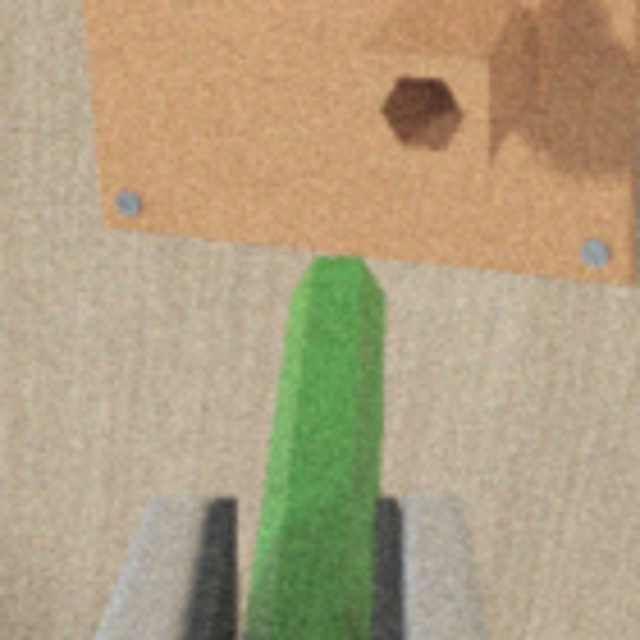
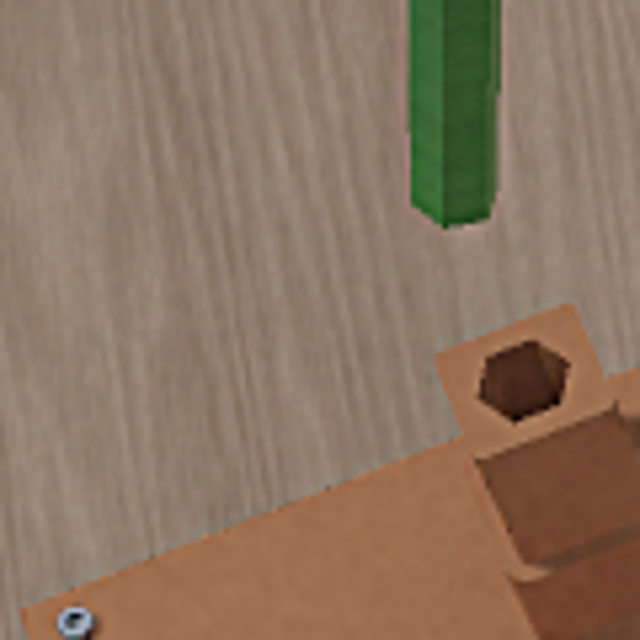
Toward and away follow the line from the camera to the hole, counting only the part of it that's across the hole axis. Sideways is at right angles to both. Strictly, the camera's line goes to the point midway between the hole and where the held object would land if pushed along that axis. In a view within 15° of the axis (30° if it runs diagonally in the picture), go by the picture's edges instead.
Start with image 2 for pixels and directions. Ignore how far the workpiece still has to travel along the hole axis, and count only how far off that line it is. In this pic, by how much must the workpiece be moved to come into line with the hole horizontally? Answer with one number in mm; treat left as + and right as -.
+1.0 mm
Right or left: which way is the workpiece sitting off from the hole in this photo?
right
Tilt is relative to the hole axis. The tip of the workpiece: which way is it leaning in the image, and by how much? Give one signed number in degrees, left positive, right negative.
15°
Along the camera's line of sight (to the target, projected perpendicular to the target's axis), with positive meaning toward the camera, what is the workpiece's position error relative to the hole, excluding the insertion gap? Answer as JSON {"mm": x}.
{"mm": 2.6}
